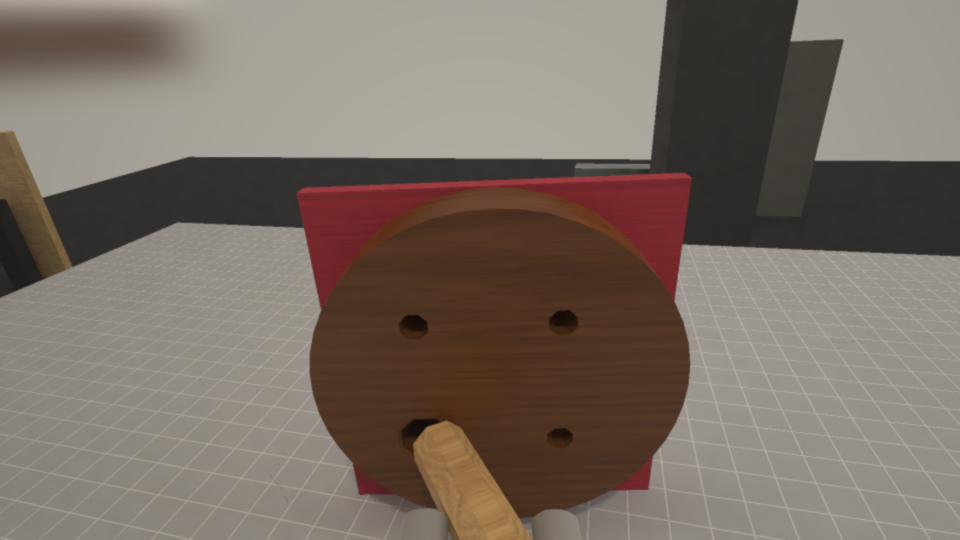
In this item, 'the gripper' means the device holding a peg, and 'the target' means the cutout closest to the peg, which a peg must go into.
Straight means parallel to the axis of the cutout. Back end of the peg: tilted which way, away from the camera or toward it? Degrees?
Toward the camera, 6°
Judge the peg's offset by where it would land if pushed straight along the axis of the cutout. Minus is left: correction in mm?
-3.8 mm
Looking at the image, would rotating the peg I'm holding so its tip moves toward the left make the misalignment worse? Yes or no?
Yes
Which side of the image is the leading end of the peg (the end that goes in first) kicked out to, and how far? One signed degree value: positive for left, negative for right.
26°
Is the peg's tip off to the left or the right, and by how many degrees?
The left, 26°
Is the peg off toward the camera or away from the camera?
toward the camera
